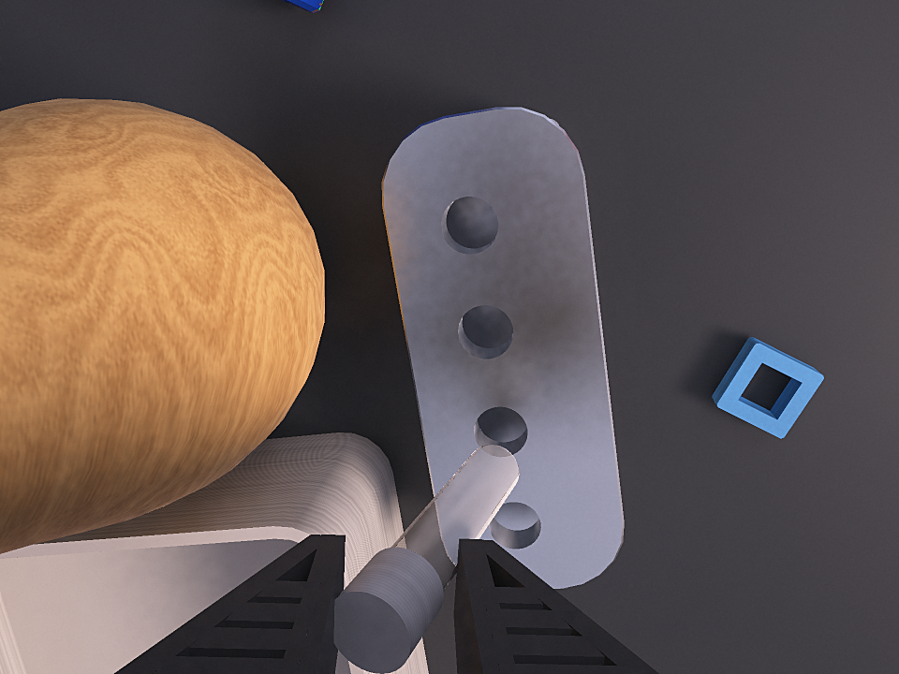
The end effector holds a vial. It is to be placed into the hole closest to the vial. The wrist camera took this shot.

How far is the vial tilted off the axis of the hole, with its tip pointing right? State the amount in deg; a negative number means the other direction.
+14.5

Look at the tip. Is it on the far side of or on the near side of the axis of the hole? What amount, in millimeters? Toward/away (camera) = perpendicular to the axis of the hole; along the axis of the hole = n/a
Far side, 0.7 mm

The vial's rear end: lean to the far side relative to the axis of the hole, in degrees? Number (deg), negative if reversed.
+3.0

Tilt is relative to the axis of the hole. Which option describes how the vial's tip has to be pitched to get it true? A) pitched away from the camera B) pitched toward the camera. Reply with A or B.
A

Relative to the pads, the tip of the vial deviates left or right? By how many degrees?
Right, 24.3 degrees
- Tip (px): (495, 466)
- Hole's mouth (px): (500, 432)
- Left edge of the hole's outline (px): (474, 427)
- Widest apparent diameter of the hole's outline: 54 px
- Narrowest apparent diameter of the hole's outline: 50 px
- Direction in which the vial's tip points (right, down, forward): [0.37, -0.26, 0.89]
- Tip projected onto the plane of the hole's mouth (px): (500, 435)
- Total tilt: 14.8 degrees
